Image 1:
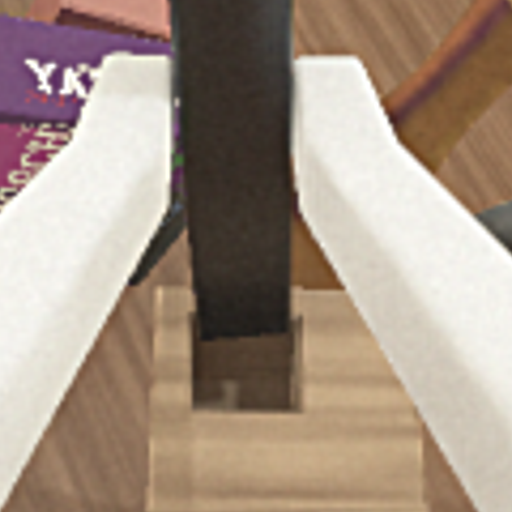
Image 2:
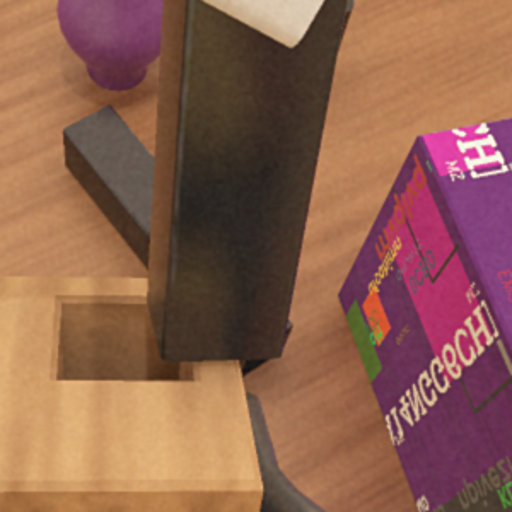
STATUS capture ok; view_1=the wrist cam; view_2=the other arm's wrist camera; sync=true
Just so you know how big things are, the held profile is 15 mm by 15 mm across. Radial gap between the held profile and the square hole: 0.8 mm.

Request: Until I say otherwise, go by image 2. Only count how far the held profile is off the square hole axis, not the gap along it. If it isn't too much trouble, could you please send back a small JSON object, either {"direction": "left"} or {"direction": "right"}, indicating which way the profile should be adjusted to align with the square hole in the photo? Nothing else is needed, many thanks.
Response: {"direction": "left"}
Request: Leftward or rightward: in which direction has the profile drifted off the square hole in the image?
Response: Rightward
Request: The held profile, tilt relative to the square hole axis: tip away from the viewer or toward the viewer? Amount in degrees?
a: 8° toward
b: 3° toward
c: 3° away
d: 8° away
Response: b
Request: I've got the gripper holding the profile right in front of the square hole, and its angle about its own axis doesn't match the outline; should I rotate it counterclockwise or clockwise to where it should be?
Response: Rotate it 5° clockwise.
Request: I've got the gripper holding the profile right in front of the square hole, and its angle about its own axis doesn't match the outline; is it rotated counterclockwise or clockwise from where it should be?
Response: It's rotated 5° counterclockwise from where it should be.
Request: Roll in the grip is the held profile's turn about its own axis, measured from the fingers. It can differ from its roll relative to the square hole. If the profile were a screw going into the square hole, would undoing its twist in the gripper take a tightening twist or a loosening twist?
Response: It would take a tightening twist of 5 degrees.
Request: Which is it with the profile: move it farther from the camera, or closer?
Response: Move it closer to the camera, 2 mm.
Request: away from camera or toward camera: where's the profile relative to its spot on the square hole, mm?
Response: away from camera, 2 mm
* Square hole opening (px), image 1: (245, 361)
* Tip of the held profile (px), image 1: (240, 297)
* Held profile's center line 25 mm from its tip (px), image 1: (236, 198)
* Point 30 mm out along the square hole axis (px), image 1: (251, 245)
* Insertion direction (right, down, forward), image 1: [-0.02, 0.67, 0.74]
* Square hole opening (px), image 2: (124, 335)
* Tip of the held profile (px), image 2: (211, 326)
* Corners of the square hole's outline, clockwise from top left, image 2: (60, 298), (185, 299), (195, 377), (55, 376)
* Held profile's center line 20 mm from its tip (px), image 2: (229, 172)
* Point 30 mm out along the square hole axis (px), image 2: (128, 92)
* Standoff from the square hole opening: 0.1 cm
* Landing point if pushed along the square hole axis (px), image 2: (211, 332)
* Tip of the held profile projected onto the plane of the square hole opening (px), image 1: (240, 301)
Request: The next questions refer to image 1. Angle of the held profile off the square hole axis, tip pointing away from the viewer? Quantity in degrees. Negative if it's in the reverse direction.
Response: -1
